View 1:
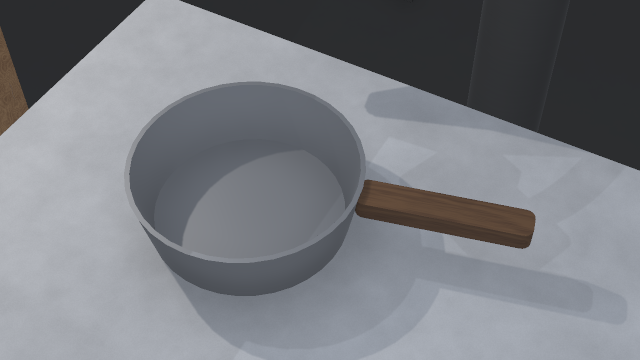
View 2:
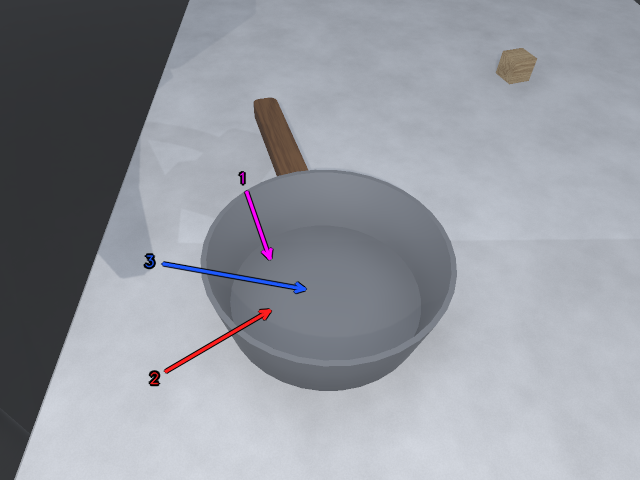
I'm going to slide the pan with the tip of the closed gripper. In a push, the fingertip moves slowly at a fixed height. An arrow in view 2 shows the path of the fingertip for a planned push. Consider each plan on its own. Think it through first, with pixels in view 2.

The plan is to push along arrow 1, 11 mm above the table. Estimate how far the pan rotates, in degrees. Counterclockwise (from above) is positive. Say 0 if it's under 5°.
Center of mass: (324, 274)
Path: (246, 192) to (269, 258)
Looking along the push, its line passes 32 mm right of the center of mass.
Pushing on the right turns it counterclockwise.
Answer: 12

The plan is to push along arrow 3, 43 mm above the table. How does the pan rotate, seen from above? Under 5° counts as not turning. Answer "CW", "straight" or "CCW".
Center of mass: (324, 274)
Path: (163, 263) to (304, 289)
Looking along the push, its line passes 33 mm right of the center of mass.
Pushing on the right turns it counterclockwise.
Answer: CCW
